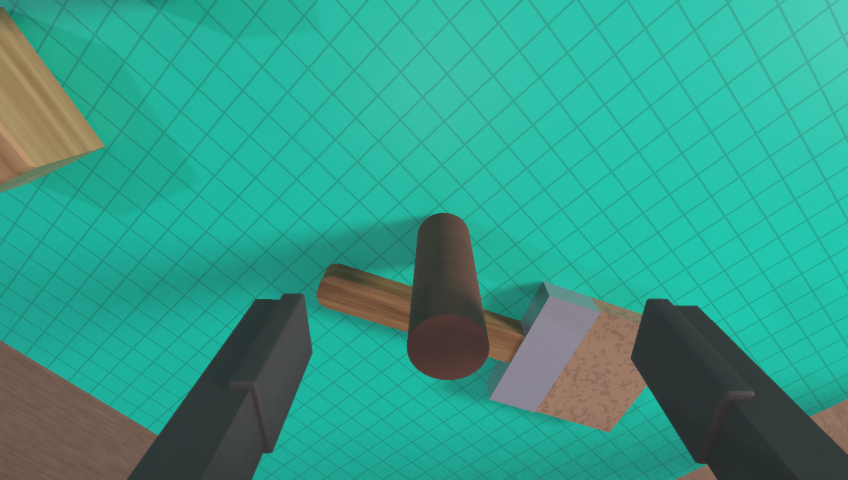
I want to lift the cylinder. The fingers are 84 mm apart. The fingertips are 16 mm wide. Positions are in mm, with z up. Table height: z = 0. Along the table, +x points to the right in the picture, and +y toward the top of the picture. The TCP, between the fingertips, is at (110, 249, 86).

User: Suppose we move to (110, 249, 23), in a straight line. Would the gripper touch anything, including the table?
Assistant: No

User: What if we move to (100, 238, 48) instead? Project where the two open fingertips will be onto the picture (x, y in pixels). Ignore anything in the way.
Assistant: (314, 285) and (553, 288)

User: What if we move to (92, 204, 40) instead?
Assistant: (309, 344) and (516, 347)

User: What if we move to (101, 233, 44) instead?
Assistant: (321, 290) and (552, 294)
